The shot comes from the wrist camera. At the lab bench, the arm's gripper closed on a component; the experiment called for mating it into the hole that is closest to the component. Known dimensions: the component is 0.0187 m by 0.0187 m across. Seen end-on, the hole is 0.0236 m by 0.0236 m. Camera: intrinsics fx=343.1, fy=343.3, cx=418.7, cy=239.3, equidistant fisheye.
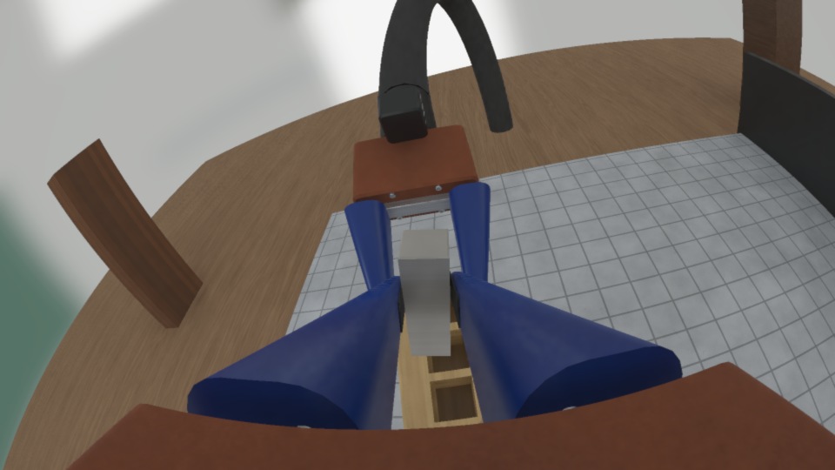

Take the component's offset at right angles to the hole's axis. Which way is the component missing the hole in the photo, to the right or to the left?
It's missing it to the left.
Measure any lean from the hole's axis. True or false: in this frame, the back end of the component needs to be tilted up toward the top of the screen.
False
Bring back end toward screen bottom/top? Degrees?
Toward screen bottom, 23.0°
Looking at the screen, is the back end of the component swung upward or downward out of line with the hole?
upward
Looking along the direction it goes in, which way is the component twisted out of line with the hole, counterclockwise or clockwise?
It's twisted 6.4° clockwise out of line.
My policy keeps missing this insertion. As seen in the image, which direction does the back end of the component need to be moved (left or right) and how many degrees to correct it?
Left, 3.3 degrees
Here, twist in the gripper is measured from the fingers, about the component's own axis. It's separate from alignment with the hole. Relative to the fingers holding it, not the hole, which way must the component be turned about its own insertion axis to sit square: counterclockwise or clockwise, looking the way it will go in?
Counterclockwise
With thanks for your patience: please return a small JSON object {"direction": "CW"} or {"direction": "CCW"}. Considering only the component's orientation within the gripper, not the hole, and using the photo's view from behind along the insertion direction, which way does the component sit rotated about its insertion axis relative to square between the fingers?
{"direction": "CW"}
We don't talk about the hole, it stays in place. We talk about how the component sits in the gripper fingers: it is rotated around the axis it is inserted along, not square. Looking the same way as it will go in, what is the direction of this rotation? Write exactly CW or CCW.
CW
